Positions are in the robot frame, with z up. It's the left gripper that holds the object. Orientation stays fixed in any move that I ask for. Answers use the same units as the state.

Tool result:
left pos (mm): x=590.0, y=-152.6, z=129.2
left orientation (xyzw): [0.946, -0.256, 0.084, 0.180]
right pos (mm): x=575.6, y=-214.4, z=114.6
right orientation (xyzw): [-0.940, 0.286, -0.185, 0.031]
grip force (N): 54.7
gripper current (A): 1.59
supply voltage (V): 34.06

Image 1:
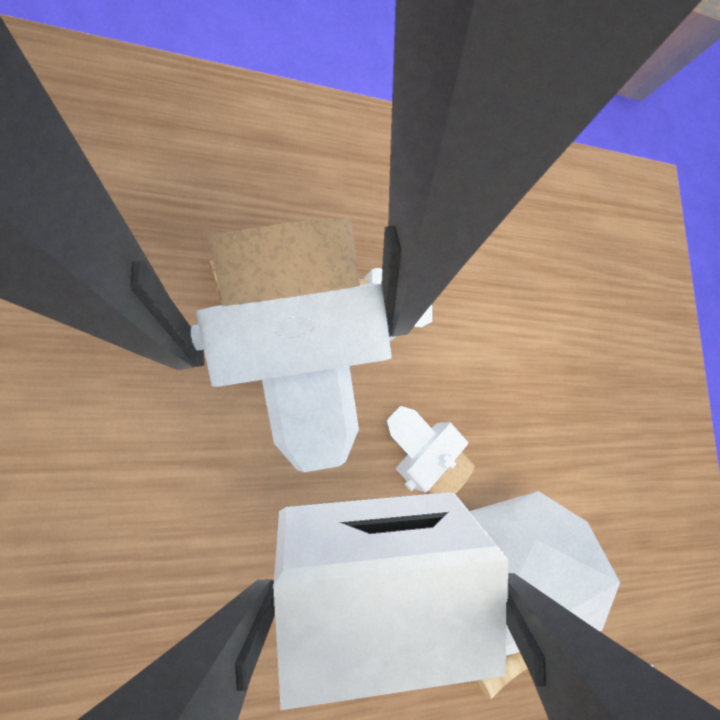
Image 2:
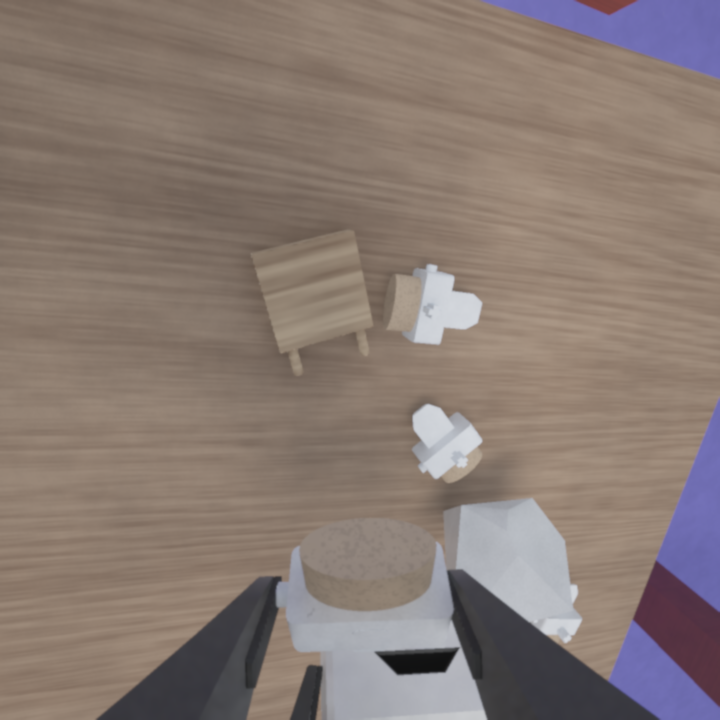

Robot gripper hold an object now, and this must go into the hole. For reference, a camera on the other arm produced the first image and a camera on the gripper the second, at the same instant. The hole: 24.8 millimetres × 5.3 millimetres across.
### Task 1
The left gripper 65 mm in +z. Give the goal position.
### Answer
x=590.0, y=-152.6, z=194.2

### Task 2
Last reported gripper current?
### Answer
1.59 A
